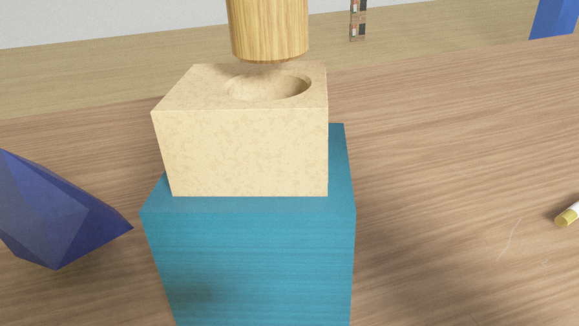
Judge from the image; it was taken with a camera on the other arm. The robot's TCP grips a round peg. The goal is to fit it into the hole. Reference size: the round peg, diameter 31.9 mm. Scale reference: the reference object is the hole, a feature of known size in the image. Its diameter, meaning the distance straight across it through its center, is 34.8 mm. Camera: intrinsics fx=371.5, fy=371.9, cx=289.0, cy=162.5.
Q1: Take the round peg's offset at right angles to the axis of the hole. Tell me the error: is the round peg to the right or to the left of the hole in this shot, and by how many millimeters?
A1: To the right, 2.5 millimeters
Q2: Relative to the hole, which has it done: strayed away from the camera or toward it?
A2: away
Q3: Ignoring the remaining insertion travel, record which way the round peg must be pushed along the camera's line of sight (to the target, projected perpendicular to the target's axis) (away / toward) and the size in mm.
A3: Toward, 3.0 mm
